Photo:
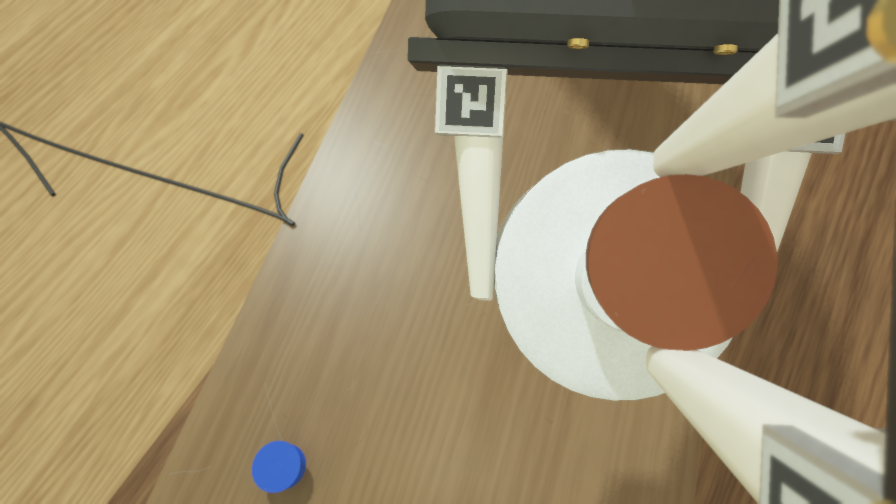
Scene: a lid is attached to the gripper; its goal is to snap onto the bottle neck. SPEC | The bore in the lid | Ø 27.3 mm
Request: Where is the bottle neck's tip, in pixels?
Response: (636, 280)
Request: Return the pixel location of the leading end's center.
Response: (665, 259)
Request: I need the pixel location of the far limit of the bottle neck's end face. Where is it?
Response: (687, 292)
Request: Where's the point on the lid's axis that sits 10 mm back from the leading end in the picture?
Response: (675, 262)
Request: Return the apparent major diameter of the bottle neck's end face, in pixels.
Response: 105 px
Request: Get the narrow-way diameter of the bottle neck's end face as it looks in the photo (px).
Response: 102 px
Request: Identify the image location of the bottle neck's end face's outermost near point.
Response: (585, 269)
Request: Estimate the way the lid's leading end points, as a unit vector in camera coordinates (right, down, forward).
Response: [0.20, -0.04, 0.98]
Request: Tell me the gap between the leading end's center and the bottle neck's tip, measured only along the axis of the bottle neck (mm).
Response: 15.2 mm
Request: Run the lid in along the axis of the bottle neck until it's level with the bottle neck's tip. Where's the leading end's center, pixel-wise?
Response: (641, 256)
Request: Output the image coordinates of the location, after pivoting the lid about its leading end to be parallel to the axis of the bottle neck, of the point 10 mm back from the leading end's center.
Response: (684, 262)
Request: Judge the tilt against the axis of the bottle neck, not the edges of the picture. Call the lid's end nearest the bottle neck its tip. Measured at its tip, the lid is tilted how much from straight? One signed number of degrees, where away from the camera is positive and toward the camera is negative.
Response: +9°
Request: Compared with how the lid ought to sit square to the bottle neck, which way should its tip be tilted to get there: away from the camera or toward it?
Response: Toward it
